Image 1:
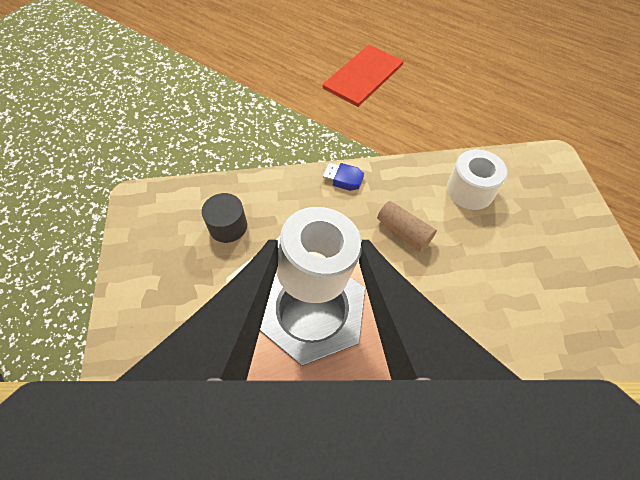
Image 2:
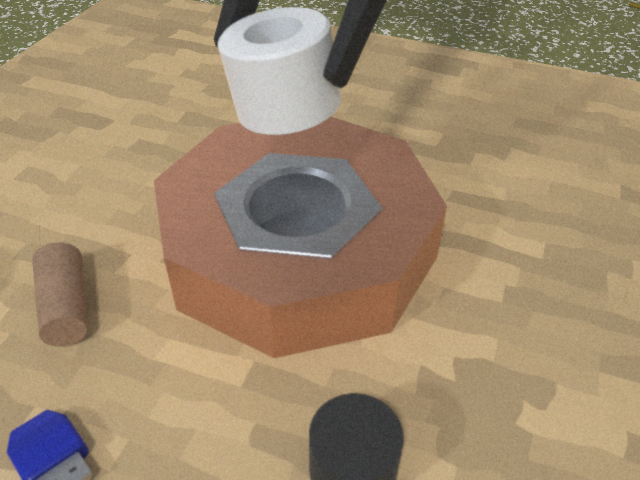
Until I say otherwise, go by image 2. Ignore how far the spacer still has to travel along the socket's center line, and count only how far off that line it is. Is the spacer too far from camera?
No

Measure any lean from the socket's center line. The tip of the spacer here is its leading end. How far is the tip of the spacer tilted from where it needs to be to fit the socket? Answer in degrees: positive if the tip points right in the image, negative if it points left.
+9°

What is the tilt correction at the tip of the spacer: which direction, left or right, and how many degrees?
Left, 9°

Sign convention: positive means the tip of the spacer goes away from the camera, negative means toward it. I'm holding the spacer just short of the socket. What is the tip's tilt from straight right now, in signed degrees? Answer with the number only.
-3

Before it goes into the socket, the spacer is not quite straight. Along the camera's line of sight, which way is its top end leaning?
Away from the camera

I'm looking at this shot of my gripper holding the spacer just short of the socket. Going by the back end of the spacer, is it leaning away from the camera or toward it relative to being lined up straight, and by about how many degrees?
Away from the camera, 3°

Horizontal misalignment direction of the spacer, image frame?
left
